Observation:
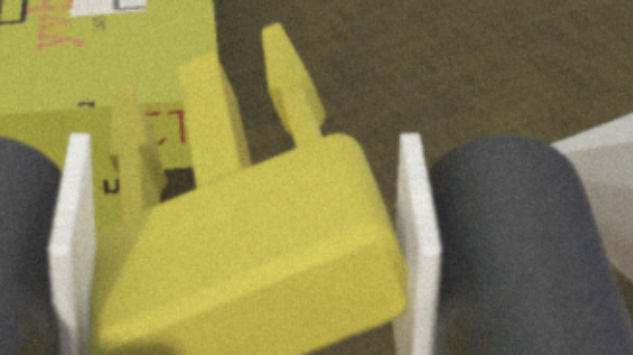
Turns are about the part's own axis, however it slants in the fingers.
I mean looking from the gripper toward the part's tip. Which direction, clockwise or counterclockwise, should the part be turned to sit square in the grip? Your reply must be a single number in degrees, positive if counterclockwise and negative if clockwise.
-22
